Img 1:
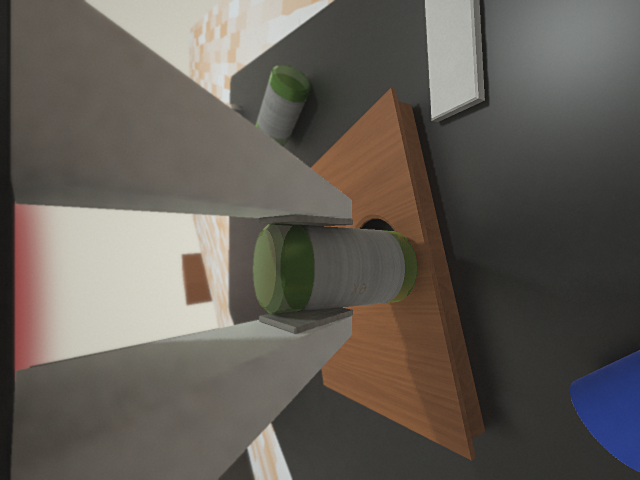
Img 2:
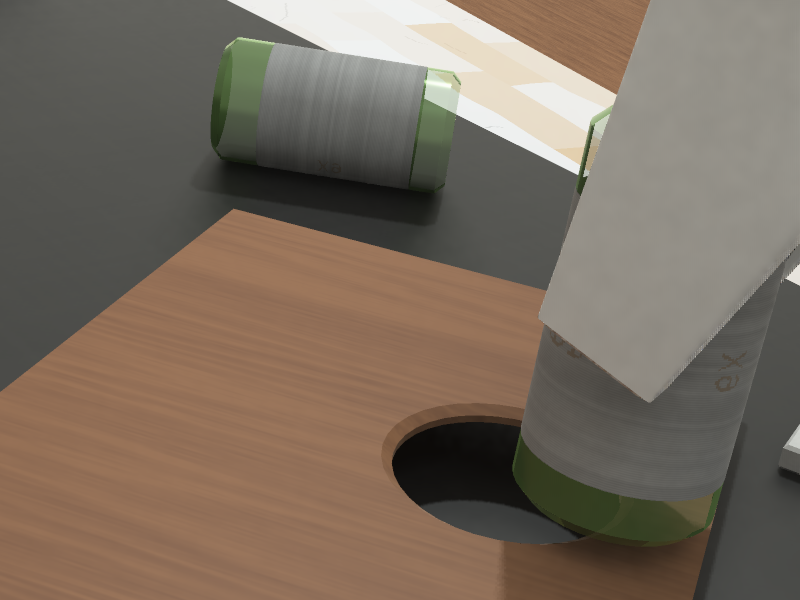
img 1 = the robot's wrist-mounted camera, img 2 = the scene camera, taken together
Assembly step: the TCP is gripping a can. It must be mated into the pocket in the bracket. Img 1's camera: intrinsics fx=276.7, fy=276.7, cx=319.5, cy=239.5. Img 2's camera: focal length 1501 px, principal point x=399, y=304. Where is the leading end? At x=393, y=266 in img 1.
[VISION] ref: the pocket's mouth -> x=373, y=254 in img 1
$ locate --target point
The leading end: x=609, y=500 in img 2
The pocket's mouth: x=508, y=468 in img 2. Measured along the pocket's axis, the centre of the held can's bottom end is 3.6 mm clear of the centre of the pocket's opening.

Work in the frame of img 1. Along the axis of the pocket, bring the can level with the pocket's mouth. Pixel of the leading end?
x=400, y=265
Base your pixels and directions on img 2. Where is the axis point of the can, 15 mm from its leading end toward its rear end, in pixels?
x=635, y=399
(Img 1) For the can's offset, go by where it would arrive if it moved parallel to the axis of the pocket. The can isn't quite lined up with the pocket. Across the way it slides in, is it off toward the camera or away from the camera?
toward
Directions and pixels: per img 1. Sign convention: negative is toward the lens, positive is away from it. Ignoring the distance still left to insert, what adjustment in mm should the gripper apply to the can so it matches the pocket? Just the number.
15.5
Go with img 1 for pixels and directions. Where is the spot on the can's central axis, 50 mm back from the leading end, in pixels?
x=268, y=267
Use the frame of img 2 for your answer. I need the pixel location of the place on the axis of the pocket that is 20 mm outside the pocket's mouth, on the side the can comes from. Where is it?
x=533, y=342
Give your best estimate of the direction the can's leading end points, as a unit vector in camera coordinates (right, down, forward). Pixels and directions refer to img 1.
[0.88, 0.04, 0.47]
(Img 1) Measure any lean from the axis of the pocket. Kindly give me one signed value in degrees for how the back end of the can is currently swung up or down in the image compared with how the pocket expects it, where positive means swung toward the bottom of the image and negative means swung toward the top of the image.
-5.5°
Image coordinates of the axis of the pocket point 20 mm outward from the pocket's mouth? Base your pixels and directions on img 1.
x=334, y=259
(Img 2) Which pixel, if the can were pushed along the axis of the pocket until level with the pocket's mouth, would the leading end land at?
x=604, y=523
